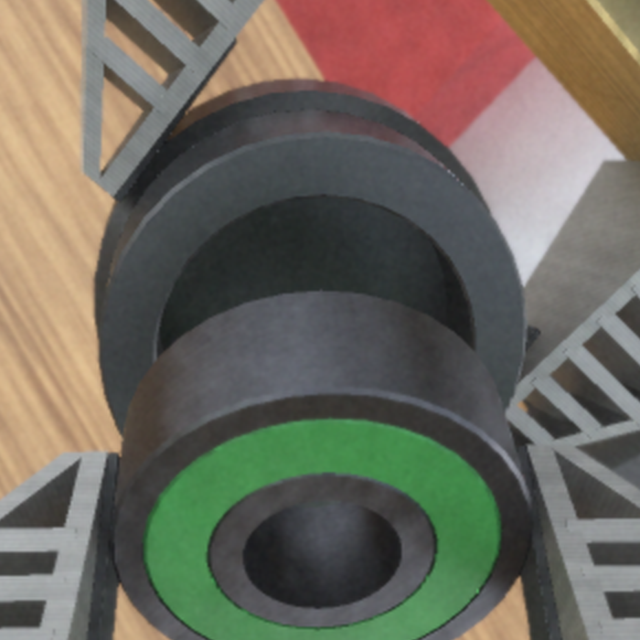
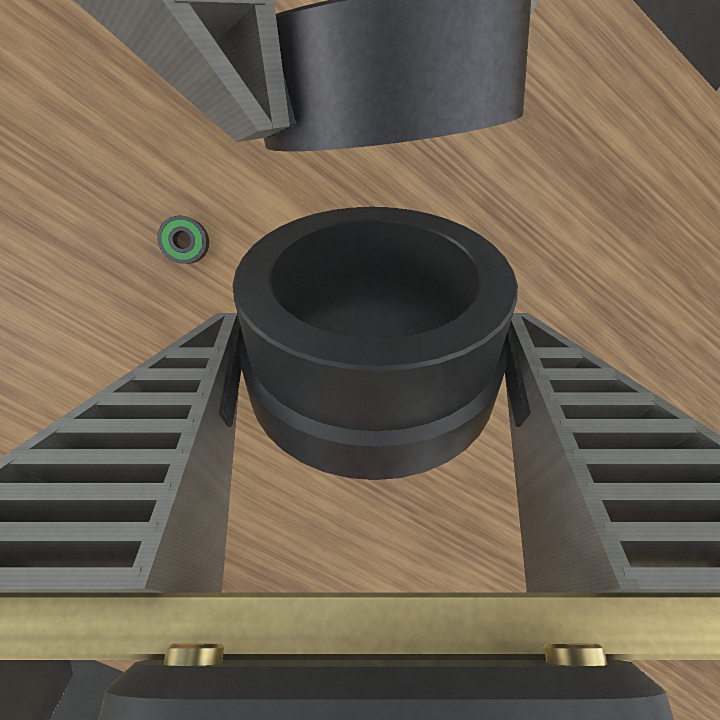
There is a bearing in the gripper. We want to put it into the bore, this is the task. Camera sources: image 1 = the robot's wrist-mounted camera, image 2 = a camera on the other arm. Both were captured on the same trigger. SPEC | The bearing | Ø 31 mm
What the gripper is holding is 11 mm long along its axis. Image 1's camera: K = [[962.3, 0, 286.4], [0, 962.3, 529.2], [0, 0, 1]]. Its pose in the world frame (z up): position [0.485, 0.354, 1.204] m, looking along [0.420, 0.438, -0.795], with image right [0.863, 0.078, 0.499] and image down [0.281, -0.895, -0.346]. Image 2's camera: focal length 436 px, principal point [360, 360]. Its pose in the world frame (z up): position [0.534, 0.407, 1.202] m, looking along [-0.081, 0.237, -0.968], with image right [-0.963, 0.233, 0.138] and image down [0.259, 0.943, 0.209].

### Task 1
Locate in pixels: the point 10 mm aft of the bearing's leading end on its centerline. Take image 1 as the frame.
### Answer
[321, 545]

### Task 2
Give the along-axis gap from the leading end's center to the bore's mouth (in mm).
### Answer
19

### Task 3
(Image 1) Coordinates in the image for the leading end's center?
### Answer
[314, 456]

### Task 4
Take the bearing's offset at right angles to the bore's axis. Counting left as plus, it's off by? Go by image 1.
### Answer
2 mm

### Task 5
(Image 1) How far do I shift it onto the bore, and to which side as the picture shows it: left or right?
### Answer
2 mm to the right

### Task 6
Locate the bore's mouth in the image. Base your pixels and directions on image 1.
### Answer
[316, 361]

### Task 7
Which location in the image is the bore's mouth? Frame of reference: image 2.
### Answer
[374, 268]

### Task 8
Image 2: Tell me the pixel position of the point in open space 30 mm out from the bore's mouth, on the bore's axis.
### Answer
[381, 18]

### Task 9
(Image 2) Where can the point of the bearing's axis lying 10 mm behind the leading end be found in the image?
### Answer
[382, 28]

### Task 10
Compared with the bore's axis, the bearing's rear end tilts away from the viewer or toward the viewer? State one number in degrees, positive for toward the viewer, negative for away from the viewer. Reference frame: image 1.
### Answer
-13

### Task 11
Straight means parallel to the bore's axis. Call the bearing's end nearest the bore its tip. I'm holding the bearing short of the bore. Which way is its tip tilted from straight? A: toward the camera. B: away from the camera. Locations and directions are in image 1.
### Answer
A

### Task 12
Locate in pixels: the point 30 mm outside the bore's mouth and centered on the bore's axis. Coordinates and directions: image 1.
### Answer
[364, 521]

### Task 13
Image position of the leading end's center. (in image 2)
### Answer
[390, 128]

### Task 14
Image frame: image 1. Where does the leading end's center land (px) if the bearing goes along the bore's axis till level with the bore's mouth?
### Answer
[292, 366]

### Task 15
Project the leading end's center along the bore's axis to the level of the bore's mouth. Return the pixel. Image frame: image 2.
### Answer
[384, 261]

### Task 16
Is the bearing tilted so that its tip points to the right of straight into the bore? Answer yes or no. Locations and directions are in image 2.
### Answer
yes

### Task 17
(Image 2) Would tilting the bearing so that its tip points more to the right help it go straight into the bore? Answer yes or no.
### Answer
no
